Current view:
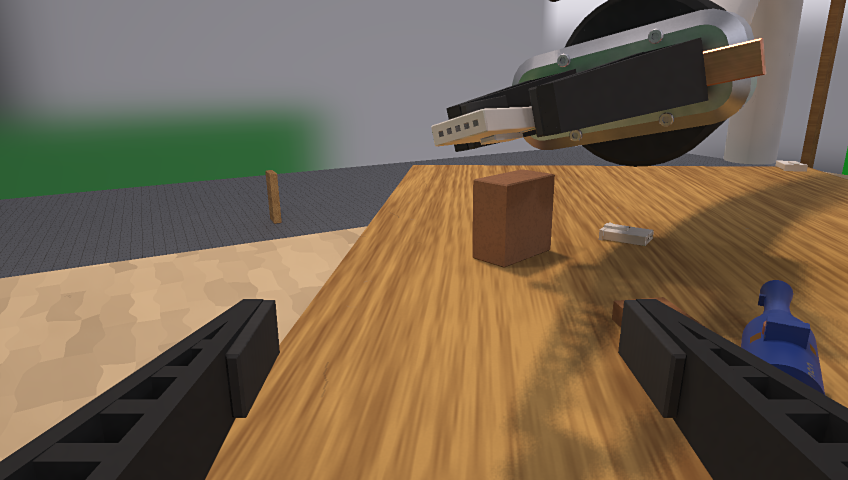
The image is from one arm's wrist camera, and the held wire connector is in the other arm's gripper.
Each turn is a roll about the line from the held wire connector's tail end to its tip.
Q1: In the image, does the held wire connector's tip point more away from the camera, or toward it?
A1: toward

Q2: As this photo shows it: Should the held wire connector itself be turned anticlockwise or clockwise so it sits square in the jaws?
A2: clockwise

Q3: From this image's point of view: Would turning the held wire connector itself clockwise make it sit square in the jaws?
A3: yes
